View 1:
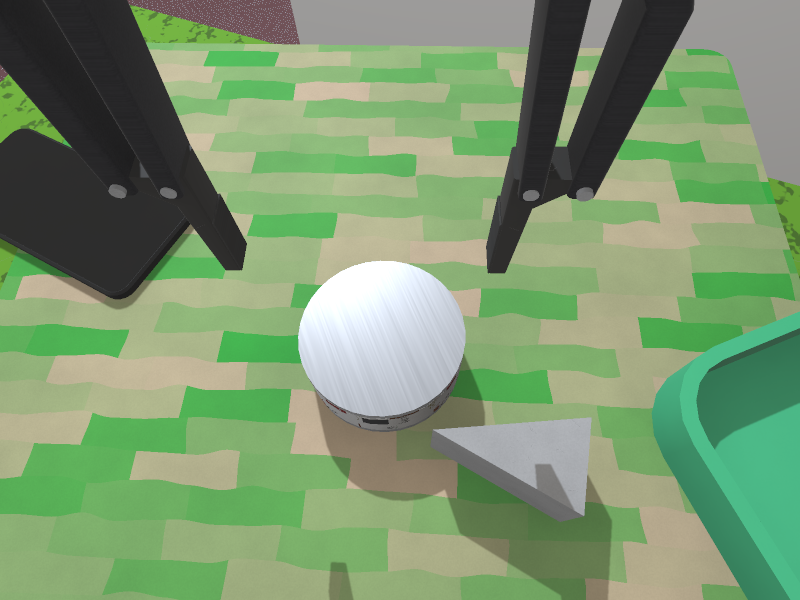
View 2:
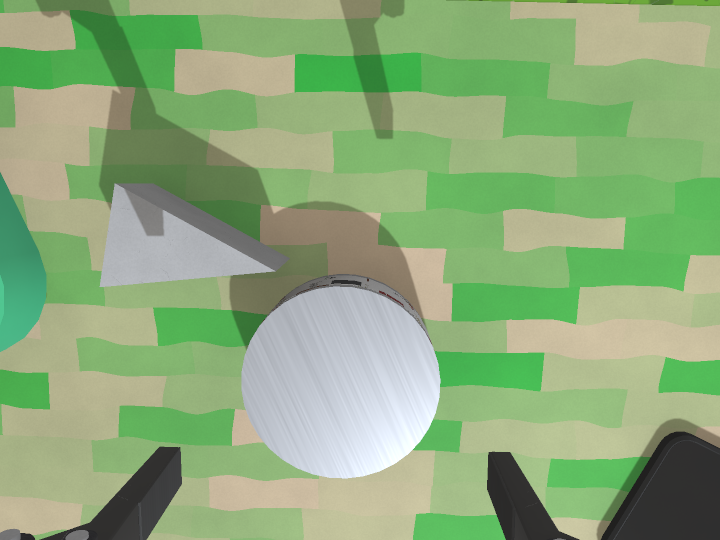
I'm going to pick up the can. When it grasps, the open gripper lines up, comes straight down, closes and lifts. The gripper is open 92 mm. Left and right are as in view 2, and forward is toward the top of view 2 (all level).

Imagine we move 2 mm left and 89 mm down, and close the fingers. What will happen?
It's held firmly, and lifts cleanly.
